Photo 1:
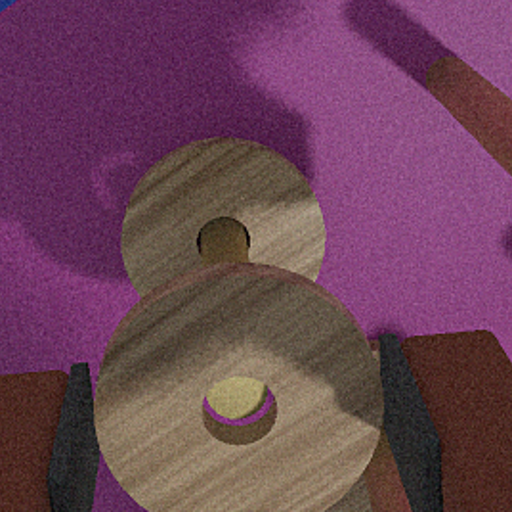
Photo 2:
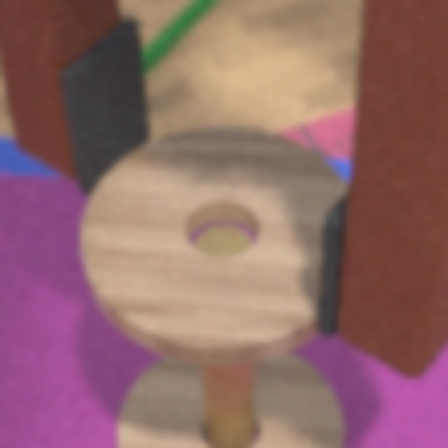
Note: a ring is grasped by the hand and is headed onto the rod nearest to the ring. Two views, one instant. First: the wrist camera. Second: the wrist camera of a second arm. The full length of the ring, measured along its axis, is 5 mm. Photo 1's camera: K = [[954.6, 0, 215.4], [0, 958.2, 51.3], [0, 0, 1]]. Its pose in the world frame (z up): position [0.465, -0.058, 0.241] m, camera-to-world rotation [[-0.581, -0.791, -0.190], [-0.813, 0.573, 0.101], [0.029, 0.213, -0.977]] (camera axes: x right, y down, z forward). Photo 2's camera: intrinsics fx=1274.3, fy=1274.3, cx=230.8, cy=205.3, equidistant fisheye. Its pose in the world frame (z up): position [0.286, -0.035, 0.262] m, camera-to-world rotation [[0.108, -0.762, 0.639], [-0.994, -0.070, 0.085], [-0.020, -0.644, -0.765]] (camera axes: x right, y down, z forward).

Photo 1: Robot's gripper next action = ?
It's lined up and straight, so push it straight on.
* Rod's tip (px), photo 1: (236, 391)
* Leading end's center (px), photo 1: (237, 392)
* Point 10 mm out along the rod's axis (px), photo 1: (240, 433)
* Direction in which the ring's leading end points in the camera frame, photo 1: [-0.03, -0.21, 0.98]
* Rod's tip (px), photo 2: (223, 249)
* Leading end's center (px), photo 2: (223, 249)
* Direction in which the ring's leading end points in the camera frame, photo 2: [0.02, 0.64, 0.76]
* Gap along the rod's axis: 0.2 mm
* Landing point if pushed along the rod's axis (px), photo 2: (223, 249)
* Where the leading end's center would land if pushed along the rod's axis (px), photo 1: (237, 391)
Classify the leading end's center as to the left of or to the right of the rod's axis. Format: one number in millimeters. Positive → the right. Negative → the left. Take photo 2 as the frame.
0.0
